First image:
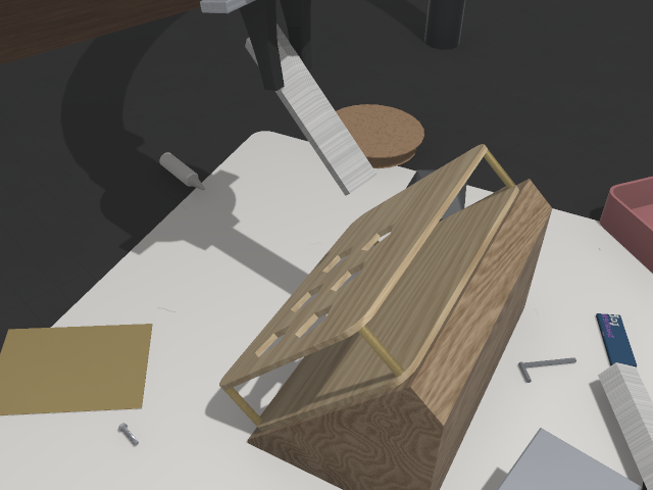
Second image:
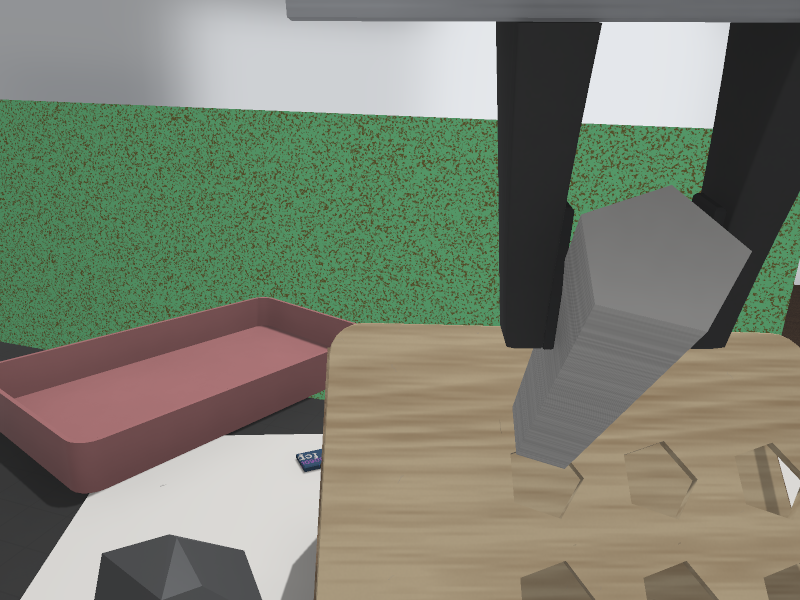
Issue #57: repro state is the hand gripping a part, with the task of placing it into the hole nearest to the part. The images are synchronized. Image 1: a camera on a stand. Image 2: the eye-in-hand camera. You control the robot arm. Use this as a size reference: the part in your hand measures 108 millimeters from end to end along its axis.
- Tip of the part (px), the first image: [361, 185]
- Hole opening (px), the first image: [378, 237]
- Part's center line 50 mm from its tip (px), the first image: [314, 116]
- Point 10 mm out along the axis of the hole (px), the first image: [367, 225]
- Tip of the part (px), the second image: [547, 429]
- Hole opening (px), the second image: [544, 477]
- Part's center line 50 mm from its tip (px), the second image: [579, 380]
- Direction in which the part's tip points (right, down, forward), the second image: [0.08, 0.43, 0.90]
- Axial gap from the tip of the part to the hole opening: 31.7 mm
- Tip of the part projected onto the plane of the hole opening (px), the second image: [521, 449]
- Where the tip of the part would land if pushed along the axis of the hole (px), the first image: [393, 225]
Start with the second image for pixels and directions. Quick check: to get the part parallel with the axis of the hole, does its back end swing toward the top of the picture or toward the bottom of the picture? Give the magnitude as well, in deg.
Down, 0.2°
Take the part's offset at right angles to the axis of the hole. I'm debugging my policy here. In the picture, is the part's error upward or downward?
Upward
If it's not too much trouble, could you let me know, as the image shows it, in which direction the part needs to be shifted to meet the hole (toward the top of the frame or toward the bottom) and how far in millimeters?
Toward the bottom of the frame, 9.6 mm
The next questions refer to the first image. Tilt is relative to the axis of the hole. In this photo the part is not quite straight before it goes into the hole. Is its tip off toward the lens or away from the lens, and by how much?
Toward the lens, 6.1°
